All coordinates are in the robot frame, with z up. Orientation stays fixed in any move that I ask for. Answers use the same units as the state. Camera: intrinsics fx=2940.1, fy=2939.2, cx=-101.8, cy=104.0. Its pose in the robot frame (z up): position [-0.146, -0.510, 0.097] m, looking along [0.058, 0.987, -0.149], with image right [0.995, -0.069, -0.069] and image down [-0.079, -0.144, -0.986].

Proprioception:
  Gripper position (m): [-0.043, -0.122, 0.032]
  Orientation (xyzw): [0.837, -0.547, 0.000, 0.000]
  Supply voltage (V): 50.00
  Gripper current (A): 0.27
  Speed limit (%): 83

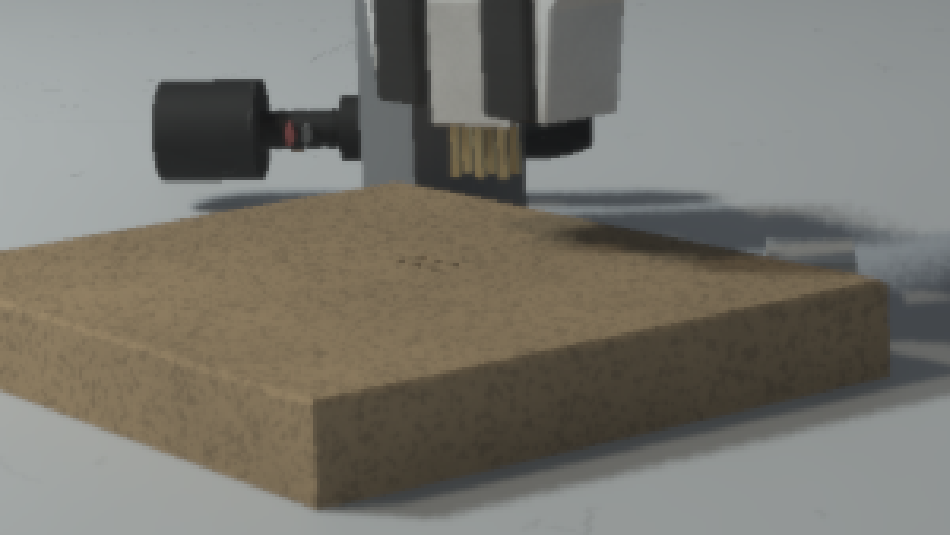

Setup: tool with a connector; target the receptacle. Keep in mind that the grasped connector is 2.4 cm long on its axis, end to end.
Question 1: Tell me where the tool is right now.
[-0.043, -0.122, 0.032]
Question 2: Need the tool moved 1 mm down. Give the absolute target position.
[-0.043, -0.122, 0.031]
